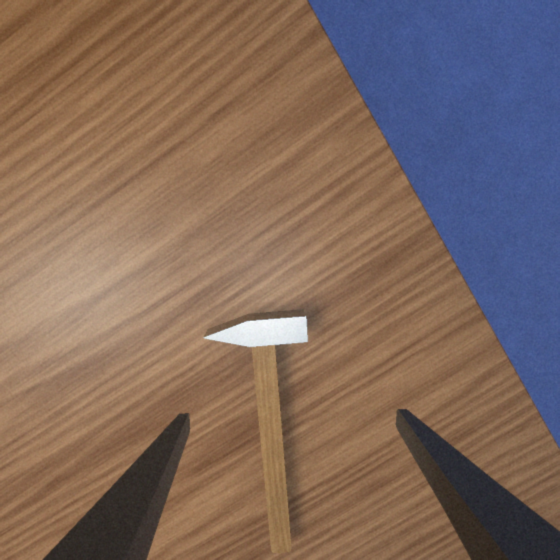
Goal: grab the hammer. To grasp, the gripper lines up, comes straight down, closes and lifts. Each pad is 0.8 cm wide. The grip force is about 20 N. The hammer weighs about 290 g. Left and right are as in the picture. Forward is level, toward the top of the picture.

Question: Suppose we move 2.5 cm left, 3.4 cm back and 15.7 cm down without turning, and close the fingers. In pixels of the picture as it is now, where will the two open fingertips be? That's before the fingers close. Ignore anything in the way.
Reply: (204, 346) and (297, 345)

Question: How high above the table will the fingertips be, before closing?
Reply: 0.7 cm

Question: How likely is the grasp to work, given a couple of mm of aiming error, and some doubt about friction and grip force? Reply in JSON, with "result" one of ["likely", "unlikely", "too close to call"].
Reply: {"result": "likely"}
